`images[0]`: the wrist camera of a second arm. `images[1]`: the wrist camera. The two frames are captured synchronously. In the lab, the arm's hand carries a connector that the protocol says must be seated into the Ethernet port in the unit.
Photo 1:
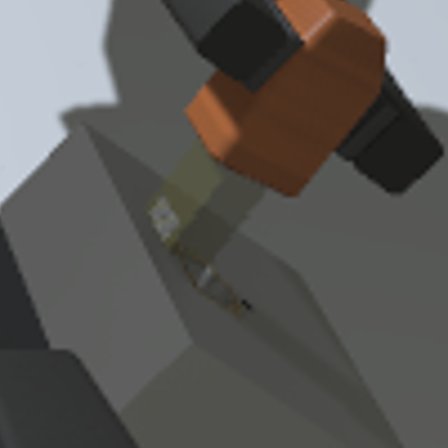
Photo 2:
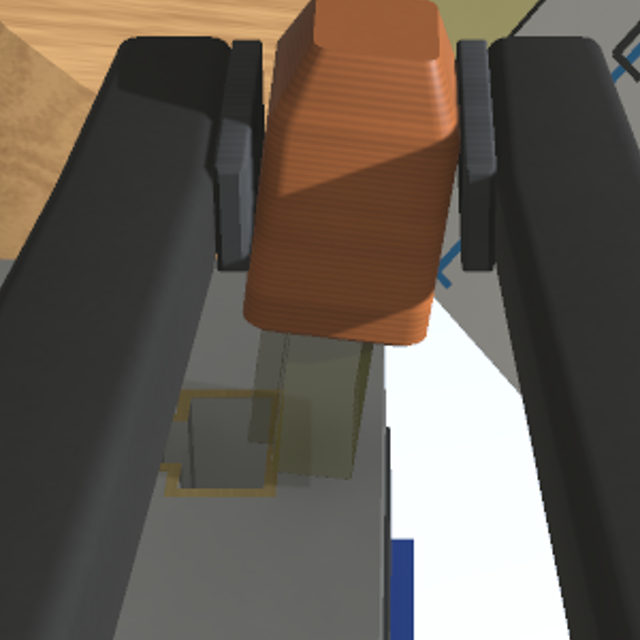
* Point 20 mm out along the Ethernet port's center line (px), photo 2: [217, 243]
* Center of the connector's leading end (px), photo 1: [173, 239]
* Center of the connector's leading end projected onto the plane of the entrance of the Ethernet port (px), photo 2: [313, 449]
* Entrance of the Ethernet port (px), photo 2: [226, 441]
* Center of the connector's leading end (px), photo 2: [313, 431]

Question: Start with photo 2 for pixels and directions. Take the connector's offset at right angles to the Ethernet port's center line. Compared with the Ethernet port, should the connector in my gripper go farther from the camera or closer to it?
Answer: It should go farther from the camera.

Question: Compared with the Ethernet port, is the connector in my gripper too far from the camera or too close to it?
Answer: It's too close to the camera.
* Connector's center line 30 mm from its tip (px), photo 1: [305, 69]
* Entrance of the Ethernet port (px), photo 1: [204, 277]
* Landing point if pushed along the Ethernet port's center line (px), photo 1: [164, 248]
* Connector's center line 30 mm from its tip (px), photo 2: [360, 129]

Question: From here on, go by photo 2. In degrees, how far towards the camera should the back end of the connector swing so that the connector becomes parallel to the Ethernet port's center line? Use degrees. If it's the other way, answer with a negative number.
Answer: -1

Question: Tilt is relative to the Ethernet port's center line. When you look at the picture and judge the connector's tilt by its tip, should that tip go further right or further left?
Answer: The tip should go further right.

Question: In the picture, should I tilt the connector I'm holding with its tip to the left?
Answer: No
